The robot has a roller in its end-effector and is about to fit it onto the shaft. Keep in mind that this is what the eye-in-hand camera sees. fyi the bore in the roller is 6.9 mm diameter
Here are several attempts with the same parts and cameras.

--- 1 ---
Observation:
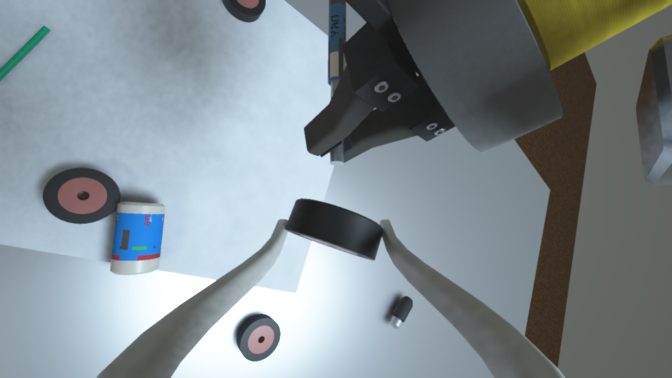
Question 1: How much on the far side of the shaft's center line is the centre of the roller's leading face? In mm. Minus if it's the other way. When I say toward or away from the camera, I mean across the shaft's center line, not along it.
0.2
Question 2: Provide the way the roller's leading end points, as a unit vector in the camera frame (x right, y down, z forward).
[0.32, -0.92, 0.24]

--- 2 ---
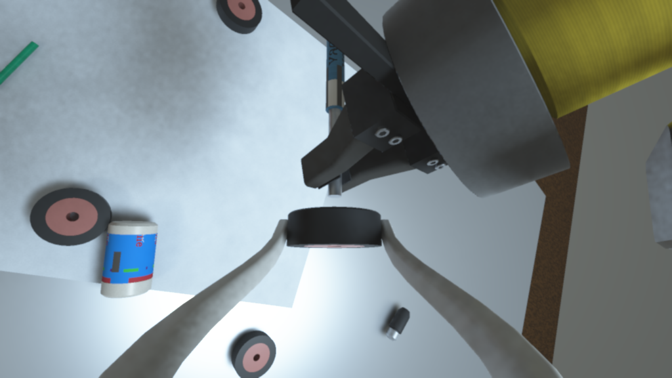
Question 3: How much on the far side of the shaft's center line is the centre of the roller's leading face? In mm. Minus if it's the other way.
0.0
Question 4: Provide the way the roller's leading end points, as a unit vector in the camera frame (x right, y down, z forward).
[0.00, -0.97, 0.24]

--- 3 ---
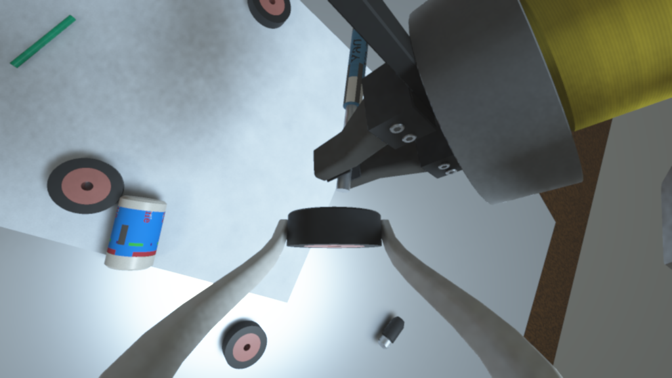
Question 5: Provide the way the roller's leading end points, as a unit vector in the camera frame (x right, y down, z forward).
[0.00, -0.97, 0.24]
